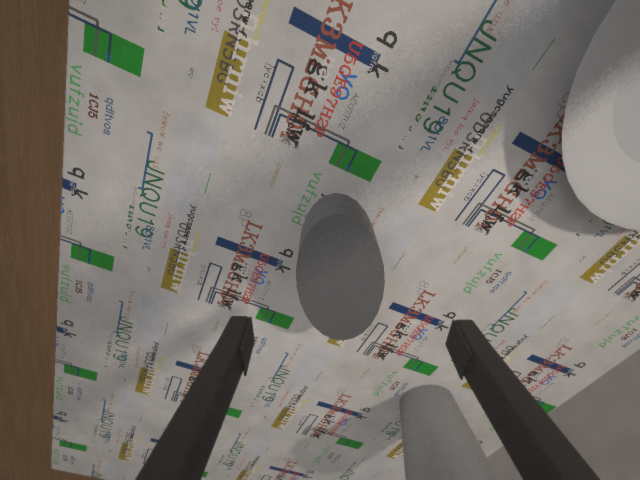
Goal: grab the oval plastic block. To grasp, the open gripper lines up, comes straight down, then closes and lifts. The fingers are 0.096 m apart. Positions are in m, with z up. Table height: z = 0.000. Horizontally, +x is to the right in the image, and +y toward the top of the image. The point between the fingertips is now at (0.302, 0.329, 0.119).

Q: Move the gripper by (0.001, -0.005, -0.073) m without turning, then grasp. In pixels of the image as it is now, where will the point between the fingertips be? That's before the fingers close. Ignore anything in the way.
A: (344, 258)

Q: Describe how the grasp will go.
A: The fingers miss it, and close on air.
